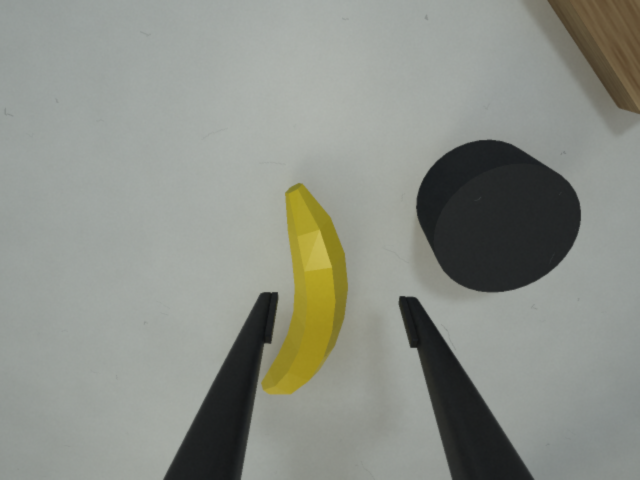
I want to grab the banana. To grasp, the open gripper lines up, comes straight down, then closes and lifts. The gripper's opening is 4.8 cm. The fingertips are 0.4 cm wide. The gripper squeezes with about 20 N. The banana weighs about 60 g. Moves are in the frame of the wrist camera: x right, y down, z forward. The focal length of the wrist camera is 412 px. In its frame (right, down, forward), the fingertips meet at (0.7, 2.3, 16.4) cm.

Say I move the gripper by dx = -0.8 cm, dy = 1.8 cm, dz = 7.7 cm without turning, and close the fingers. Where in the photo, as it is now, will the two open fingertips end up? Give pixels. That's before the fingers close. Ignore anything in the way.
(277, 308) and (359, 311)

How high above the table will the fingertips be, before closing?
0.7 cm

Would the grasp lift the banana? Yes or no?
Yes
